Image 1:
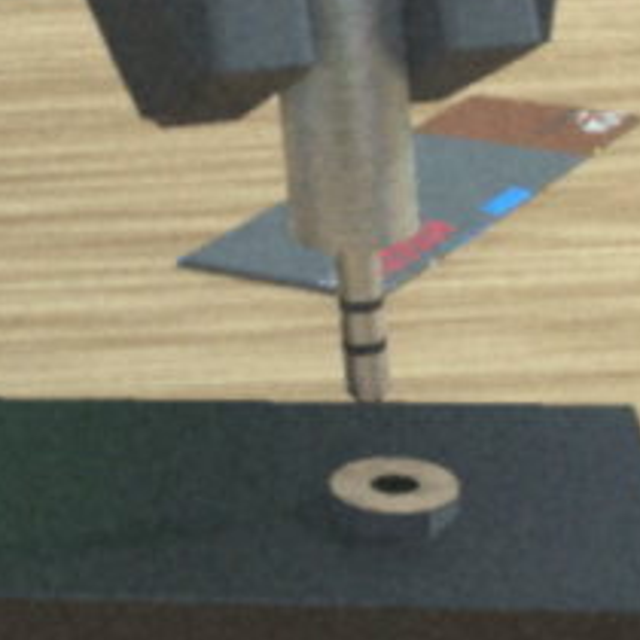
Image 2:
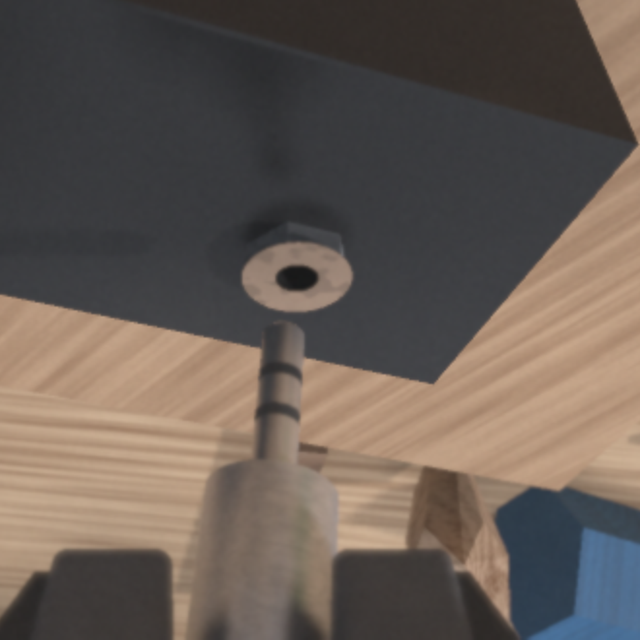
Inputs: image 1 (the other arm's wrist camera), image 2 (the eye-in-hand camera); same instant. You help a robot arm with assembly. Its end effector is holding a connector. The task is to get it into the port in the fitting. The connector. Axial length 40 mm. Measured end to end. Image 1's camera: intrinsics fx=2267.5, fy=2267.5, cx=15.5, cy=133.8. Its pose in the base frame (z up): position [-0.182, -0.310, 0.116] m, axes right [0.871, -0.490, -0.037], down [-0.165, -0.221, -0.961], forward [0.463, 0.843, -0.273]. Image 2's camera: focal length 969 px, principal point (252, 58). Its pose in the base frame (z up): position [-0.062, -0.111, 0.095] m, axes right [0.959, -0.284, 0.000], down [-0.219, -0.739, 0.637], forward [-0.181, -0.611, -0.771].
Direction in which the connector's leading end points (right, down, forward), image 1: [0.12, 0.95, 0.29]
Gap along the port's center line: 6.9 mm
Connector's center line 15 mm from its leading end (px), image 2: (270, 507)
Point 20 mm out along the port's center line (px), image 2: (306, 495)
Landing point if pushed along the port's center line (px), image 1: (368, 476)

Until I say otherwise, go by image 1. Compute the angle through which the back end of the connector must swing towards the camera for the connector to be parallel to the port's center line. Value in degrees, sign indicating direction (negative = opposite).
-2
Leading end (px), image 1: (369, 396)
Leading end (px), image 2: (284, 329)
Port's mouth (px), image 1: (394, 484)
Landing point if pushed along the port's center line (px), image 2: (282, 263)
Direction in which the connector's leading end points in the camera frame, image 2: [0.09, -0.64, 0.77]
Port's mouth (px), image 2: (296, 278)

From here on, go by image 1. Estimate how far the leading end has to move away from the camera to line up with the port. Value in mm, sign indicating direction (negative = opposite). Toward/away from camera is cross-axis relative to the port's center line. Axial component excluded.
-1.3

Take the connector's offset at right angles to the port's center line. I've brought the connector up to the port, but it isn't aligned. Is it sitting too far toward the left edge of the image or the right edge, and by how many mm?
The left edge, 2.0 mm
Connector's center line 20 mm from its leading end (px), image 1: (348, 155)

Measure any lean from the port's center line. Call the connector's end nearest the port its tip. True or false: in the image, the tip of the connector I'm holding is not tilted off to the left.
True

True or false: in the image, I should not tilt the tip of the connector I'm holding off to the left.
False
